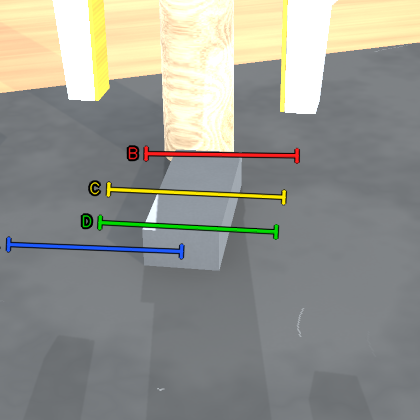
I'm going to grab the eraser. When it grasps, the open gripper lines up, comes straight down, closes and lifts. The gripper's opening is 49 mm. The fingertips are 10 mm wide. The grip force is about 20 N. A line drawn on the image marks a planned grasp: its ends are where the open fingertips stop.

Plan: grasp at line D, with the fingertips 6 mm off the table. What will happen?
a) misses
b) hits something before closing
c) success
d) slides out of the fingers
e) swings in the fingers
c
